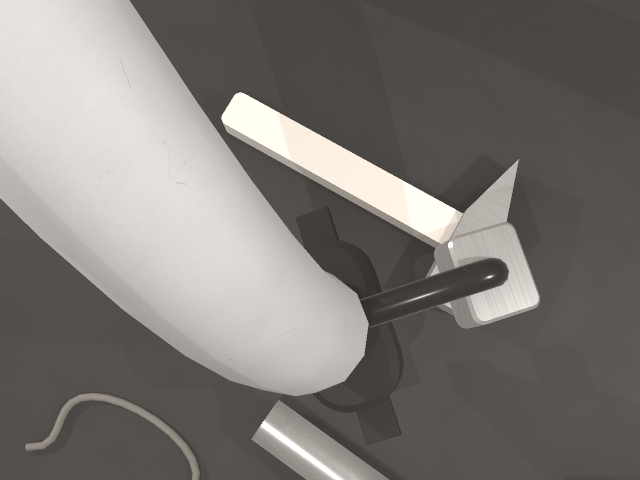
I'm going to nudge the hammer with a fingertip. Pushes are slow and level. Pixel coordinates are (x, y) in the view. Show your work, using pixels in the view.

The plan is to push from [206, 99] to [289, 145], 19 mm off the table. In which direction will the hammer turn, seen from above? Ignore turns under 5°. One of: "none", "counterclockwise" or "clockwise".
Center of mass: [455, 239]
The line of the push goes through the center of mass.
That leaves almost no lever to turn it.
Answer: none
